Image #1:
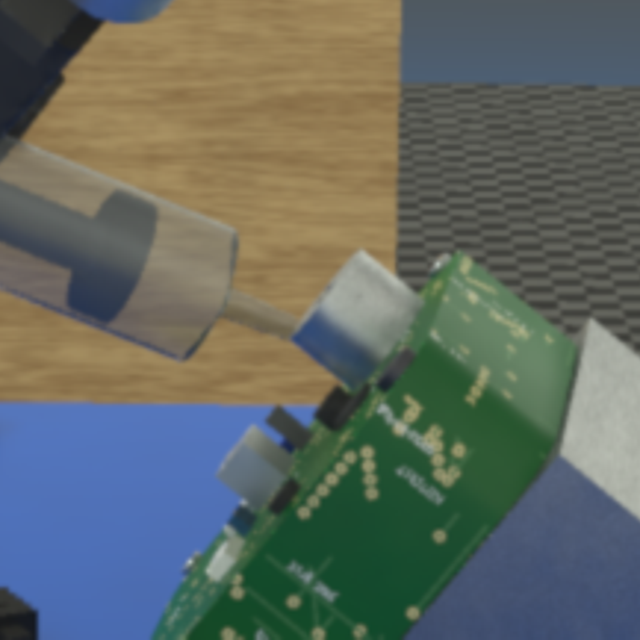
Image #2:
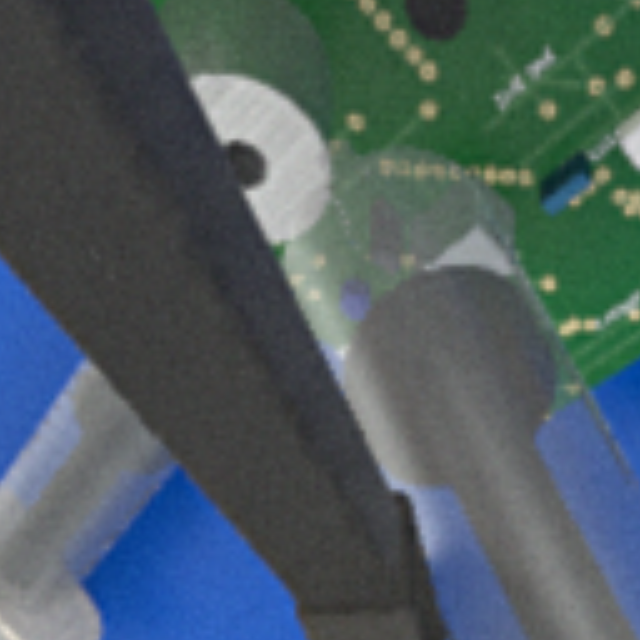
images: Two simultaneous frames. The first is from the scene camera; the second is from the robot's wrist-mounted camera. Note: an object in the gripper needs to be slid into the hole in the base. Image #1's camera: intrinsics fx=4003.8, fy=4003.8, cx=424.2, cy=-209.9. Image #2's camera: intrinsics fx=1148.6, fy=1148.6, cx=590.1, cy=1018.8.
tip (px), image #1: (292,329)
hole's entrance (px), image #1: (324,293)
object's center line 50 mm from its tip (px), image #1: (7,214)
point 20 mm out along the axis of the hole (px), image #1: (228,215)
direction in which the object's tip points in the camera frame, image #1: [0.88, 0.40, 0.26]
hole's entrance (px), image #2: (242,165)
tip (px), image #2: (336,158)
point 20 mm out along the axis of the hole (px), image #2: (237,319)
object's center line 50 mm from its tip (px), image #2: (524,525)
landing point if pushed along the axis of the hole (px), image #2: (336,152)
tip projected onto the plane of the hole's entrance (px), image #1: (296,332)
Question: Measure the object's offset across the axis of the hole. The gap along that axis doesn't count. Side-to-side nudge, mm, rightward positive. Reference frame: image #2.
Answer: -9.6 mm
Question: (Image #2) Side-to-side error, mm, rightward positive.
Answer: 9.6 mm
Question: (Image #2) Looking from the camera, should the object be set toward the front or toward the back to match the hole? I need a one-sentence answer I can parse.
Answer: It should be set toward the back.
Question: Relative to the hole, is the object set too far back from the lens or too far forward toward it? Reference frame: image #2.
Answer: Too far forward toward the lens, 3.6 mm.
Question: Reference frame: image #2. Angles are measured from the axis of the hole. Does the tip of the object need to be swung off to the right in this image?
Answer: Yes.
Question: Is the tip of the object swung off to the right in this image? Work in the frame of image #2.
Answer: No.
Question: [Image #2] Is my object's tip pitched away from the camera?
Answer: Yes.
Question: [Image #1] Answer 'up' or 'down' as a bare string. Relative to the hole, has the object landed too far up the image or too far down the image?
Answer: down
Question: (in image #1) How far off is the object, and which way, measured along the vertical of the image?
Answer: 7.6 mm toward the bottom
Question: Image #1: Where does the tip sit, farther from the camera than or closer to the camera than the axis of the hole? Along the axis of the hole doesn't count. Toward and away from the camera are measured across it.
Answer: closer
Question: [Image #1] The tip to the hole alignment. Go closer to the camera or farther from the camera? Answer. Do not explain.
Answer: farther
